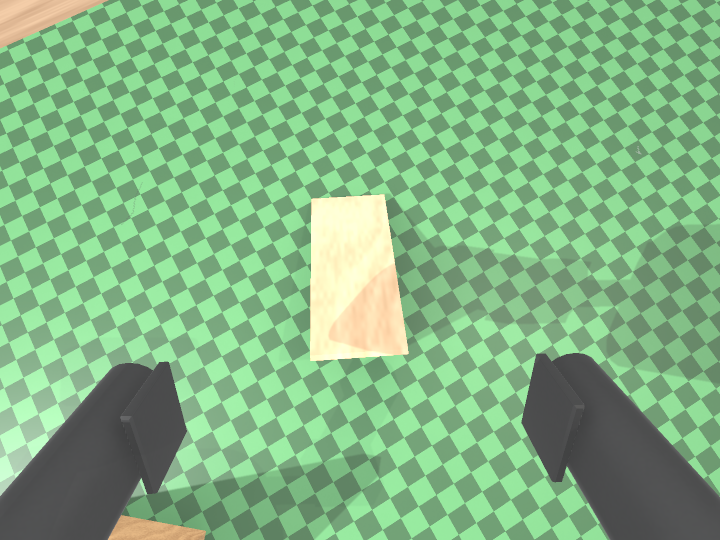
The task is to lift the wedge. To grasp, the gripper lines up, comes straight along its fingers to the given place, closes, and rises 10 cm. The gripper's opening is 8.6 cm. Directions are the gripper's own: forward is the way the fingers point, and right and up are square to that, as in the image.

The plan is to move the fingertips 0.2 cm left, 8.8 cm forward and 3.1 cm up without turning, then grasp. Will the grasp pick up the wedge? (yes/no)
no
